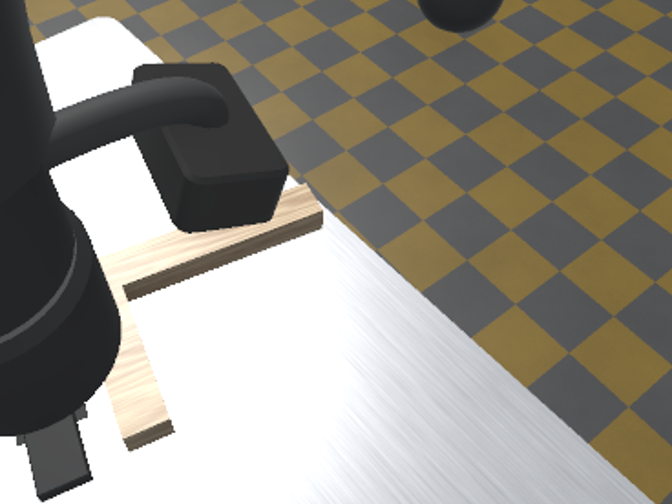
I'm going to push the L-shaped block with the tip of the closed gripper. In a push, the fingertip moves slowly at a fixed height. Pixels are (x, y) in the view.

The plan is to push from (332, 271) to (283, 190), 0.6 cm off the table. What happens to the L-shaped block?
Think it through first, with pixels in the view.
In the view, it goes mostly up.
The center of mass is at (176, 286).
The push's line passes right of the center of mass.
Pushing up, right of the center of mass, turns it counterclockwise.
Answer: It slides, and turns counterclockwise by about 20° (seen from above).
